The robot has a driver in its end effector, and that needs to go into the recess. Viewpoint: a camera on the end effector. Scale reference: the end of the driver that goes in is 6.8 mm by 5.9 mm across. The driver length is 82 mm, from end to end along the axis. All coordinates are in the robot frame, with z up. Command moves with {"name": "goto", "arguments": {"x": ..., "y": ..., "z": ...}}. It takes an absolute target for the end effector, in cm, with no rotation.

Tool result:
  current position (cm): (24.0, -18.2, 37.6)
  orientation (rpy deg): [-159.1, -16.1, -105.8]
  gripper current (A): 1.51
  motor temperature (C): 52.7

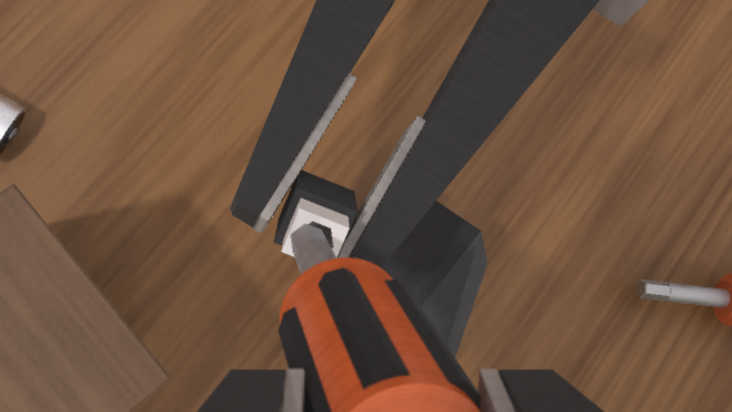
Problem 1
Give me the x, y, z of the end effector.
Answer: (24.0, -18.2, 37.6)
